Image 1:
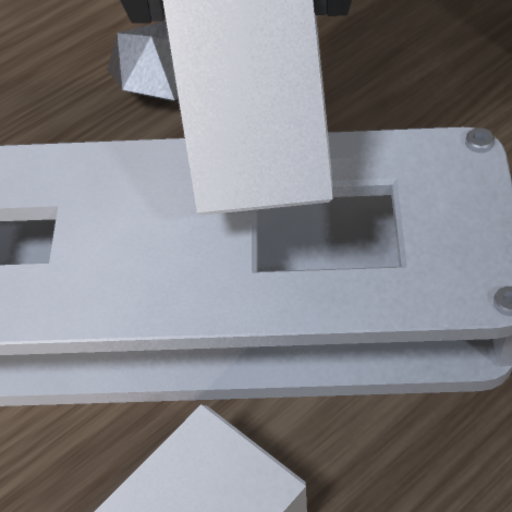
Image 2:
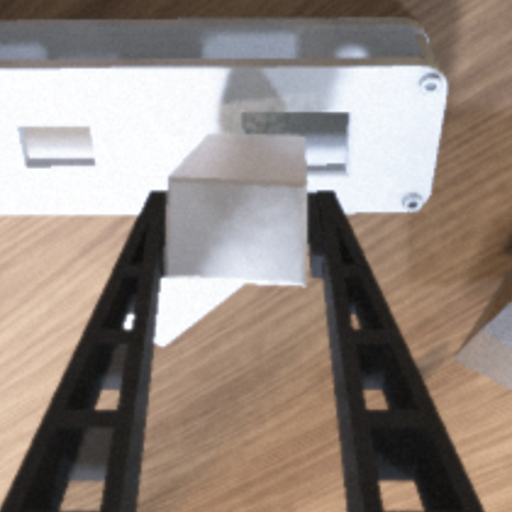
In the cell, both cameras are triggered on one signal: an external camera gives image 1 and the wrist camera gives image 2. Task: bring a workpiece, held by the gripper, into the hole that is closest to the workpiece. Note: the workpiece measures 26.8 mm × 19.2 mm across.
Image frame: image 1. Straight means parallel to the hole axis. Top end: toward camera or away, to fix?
toward

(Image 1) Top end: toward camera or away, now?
away

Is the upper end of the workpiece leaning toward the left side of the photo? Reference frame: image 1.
Yes

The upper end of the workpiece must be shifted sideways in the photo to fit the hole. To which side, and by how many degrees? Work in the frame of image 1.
Right, 4°

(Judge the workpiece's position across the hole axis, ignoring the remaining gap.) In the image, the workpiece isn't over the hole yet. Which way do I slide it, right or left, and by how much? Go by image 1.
Right, 12 mm

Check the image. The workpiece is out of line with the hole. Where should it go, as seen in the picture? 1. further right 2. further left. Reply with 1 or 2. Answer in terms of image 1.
1

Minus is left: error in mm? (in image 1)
-12 mm
